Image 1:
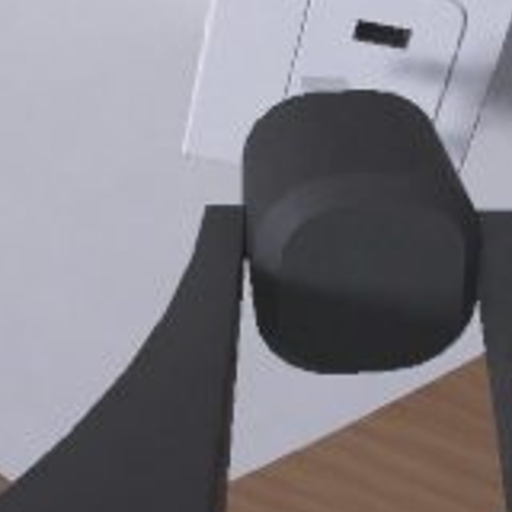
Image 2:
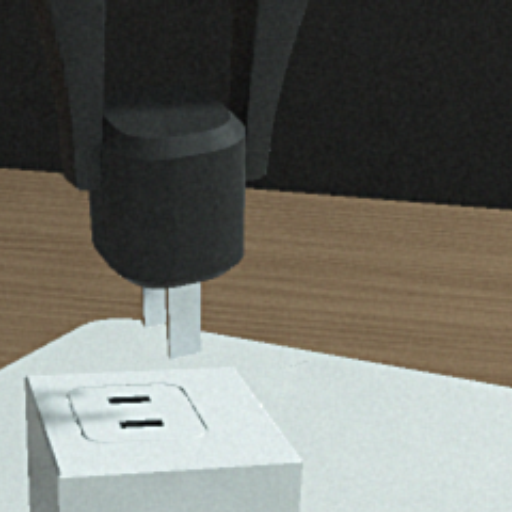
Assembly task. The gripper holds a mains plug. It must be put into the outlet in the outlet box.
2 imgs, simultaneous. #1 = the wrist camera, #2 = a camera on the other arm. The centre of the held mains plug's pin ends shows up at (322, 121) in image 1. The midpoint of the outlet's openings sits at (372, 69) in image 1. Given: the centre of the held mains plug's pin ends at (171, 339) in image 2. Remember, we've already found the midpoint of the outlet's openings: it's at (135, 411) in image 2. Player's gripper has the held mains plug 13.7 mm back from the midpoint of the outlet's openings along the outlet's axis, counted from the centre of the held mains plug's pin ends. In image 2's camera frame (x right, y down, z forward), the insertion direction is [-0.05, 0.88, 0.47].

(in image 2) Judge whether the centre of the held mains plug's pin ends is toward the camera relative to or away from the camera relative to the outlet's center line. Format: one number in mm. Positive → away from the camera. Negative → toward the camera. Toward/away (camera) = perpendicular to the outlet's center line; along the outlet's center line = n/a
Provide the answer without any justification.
3

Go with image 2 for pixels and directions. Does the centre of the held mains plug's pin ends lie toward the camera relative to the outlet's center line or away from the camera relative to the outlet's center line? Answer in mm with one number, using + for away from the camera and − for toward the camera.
3
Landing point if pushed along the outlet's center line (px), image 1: (323, 69)

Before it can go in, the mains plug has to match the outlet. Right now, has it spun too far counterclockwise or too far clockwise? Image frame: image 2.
counterclockwise

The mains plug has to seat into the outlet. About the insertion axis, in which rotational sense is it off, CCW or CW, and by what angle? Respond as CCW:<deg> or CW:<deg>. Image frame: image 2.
CCW:11
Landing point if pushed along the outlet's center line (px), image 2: (170, 406)

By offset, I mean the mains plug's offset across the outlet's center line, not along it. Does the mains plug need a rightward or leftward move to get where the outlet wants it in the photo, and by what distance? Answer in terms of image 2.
Leftward, 7 mm

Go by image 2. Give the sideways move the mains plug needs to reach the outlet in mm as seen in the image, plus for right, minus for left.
-7 mm

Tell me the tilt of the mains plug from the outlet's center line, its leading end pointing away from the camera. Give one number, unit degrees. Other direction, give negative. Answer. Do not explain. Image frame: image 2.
13

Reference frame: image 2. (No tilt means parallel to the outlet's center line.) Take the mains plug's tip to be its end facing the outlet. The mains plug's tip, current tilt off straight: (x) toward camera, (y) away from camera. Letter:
y
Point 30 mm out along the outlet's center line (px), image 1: (377, 192)
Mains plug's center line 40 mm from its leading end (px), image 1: (365, 266)

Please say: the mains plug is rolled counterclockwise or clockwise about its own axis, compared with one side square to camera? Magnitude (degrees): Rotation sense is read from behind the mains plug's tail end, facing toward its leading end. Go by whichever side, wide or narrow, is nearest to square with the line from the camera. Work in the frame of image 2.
Counterclockwise, 22°

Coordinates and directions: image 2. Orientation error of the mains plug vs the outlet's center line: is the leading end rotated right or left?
Right

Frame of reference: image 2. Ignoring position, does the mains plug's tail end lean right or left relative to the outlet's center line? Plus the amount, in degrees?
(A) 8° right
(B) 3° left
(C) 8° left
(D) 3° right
B
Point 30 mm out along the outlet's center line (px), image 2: (135, 258)
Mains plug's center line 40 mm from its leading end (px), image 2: (164, 138)
